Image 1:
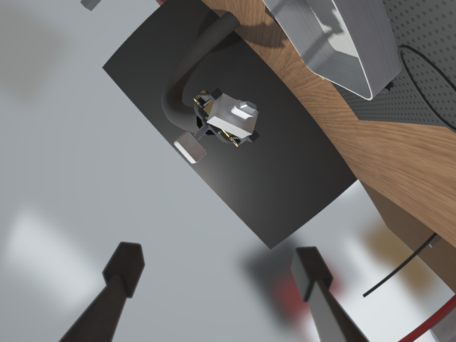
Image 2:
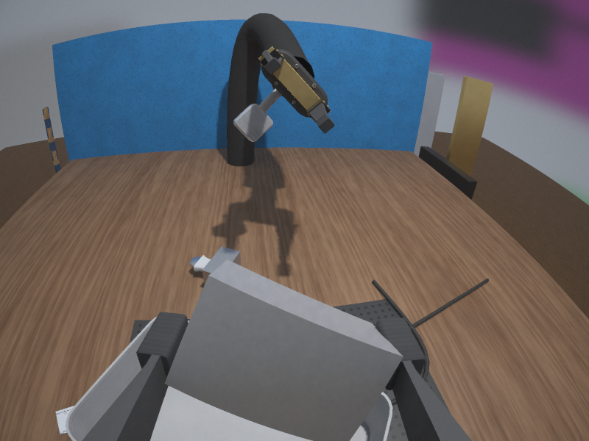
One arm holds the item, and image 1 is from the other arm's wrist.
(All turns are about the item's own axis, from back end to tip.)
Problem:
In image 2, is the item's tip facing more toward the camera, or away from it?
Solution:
Away
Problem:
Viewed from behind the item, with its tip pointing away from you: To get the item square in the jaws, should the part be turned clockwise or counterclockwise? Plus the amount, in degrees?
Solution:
Counterclockwise, 23.7°
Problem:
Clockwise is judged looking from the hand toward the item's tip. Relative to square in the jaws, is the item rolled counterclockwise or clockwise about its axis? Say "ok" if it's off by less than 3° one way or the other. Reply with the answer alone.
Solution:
Clockwise
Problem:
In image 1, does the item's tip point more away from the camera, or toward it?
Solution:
Toward
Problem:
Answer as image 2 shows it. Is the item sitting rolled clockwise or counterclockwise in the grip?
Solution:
Clockwise
